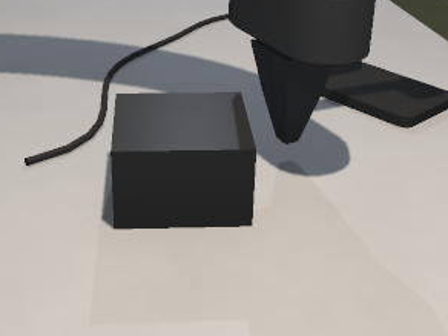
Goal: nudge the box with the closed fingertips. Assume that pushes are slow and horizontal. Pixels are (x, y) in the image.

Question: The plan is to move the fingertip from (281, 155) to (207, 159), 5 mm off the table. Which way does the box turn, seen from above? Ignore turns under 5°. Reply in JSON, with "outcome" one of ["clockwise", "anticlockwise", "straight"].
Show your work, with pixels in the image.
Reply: In the image, it goes mostly left.
The center of mass is at (181, 156). Projected to the push's height, it's at (180, 185).
The push's line passes above the center of mass.
Pushing left, above the center of mass, turns it counterclockwise.
Answer: {"outcome": "anticlockwise"}
